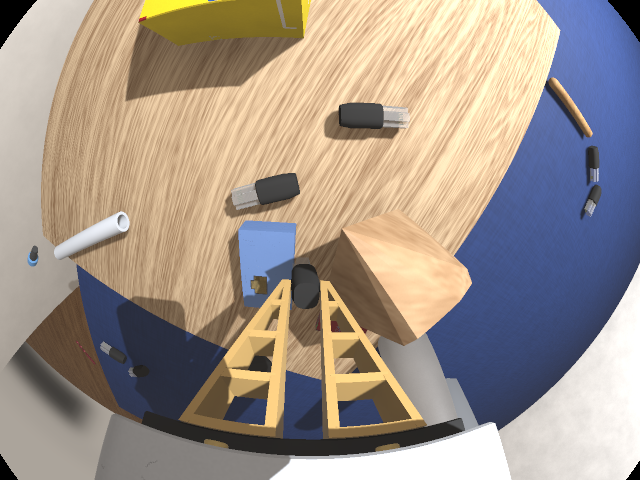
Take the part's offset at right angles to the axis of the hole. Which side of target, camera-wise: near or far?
Near.
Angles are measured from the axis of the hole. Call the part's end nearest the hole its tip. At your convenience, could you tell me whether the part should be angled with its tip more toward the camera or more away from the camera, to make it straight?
Toward
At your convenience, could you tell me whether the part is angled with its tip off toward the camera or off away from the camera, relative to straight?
Away
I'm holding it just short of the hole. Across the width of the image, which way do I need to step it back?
To the left.
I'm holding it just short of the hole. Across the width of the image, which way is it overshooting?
To the right.
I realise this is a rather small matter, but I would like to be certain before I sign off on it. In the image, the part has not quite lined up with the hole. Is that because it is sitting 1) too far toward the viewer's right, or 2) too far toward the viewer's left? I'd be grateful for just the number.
1
